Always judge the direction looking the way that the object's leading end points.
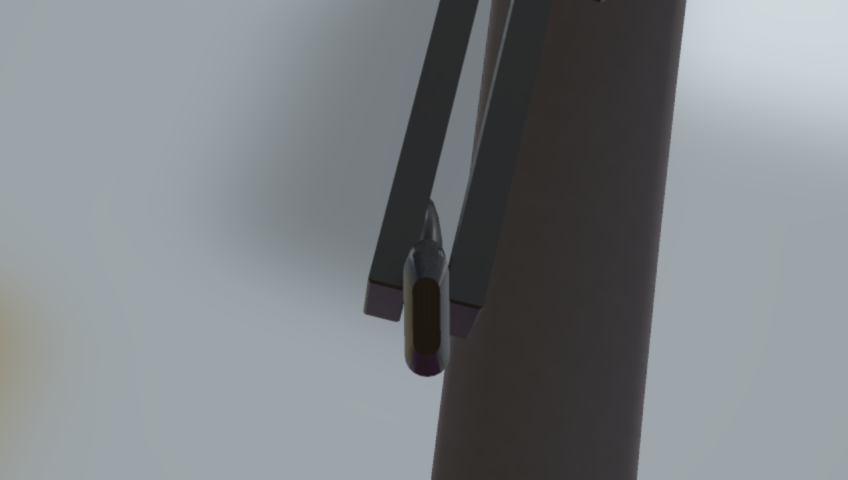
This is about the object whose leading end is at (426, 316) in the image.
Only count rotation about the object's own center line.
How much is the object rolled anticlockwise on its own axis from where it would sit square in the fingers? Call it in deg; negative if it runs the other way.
-15
